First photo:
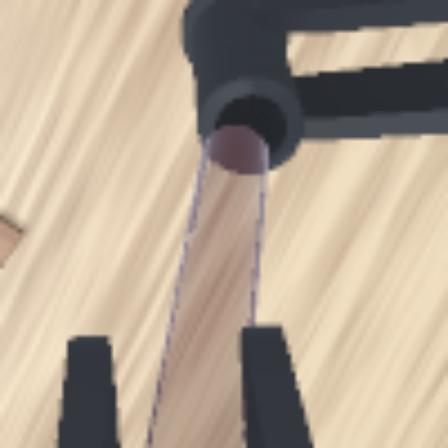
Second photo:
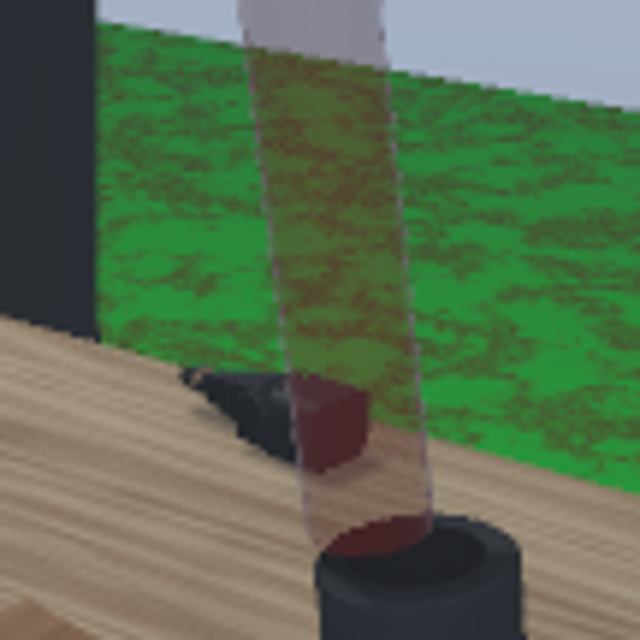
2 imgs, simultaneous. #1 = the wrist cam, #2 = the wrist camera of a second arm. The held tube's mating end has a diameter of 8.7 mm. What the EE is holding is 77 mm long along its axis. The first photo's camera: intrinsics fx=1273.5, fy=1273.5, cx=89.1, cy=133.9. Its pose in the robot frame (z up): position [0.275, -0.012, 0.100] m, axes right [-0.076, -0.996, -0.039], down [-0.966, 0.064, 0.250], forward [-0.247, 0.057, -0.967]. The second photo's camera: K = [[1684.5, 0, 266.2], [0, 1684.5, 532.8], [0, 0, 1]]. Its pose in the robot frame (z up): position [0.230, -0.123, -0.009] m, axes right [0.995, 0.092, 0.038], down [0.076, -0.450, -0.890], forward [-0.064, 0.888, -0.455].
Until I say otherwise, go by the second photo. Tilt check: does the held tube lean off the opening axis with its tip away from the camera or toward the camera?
toward
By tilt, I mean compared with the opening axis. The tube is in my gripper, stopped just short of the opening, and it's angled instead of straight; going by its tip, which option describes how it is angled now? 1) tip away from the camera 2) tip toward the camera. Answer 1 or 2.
2
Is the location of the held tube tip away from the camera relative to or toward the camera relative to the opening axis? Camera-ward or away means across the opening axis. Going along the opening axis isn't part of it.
away
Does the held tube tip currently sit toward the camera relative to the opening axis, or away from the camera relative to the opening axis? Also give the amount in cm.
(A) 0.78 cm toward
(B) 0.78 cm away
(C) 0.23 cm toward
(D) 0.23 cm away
D
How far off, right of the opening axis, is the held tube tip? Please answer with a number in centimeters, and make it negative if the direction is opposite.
-0.29
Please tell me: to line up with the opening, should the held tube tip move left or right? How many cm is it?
right, 0.29 cm
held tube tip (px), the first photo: [235, 152]
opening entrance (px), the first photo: [251, 128]
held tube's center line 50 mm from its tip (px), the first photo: [204, 382]
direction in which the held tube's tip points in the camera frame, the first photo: [0.16, -0.43, 0.89]
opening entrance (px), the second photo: [416, 555]
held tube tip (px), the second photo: [371, 535]
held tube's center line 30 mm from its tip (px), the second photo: [318, 81]
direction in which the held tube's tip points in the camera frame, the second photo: [0.13, 0.94, 0.31]
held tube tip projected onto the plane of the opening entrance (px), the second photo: [372, 544]
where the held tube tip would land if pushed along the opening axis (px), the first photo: [235, 150]
